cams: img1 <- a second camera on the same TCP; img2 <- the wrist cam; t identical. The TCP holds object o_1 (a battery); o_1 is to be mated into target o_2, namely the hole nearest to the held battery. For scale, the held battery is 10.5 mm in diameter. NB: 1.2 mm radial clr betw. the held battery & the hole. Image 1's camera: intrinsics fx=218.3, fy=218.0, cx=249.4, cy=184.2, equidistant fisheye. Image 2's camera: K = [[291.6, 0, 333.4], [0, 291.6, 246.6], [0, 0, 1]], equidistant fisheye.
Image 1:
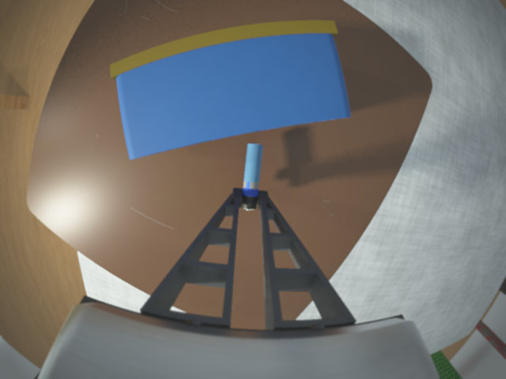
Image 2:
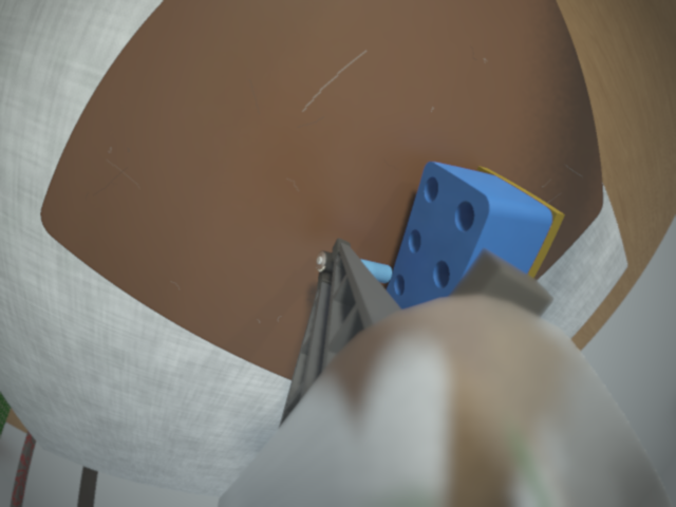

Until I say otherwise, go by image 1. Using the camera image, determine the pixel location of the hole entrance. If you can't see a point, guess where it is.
(260, 130)

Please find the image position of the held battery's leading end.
(255, 144)

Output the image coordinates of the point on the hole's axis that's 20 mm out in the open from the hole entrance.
(265, 160)

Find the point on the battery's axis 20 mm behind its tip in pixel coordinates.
(252, 173)

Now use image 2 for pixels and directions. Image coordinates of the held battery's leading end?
(385, 274)

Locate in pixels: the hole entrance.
(399, 285)

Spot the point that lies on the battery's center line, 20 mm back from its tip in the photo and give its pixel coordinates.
(358, 268)

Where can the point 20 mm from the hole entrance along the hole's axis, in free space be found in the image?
(368, 285)

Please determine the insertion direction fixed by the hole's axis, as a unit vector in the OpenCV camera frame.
[0.97, 0.03, 0.26]

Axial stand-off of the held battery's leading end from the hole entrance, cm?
0.84 cm

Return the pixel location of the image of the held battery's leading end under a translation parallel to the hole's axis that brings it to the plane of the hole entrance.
(398, 274)

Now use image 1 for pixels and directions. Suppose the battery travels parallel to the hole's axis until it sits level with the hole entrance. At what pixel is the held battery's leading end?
(253, 132)

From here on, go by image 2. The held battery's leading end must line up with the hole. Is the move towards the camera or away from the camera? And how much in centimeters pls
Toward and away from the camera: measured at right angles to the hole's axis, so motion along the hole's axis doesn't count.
0.10 cm towards

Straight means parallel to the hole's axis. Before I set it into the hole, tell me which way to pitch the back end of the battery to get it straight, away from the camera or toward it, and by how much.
Away from the camera by 17°

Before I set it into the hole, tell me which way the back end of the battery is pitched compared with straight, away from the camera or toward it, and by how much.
Toward the camera by 17°

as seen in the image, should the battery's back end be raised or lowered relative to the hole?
it should be lowered.

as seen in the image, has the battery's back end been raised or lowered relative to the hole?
it's been raised.

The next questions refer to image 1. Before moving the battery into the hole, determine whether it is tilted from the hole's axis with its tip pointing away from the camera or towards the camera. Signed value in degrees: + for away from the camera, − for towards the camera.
10

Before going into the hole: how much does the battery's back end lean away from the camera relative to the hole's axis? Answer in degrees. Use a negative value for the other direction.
-10
